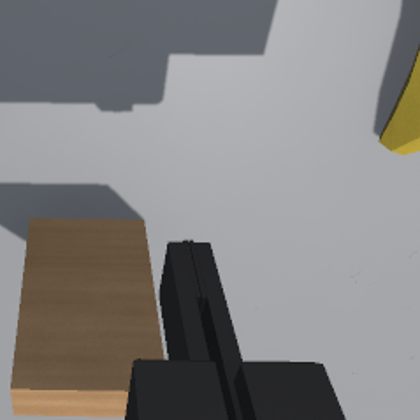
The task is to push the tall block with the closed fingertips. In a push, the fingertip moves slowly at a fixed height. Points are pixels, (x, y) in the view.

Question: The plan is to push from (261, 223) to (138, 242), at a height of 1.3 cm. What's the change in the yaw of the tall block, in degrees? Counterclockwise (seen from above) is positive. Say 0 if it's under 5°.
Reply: 0
